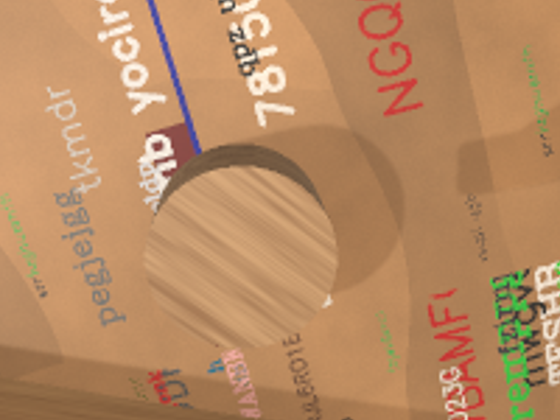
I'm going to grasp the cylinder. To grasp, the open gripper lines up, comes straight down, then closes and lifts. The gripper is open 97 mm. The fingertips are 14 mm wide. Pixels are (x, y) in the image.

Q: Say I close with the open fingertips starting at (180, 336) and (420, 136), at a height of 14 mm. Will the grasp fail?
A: No
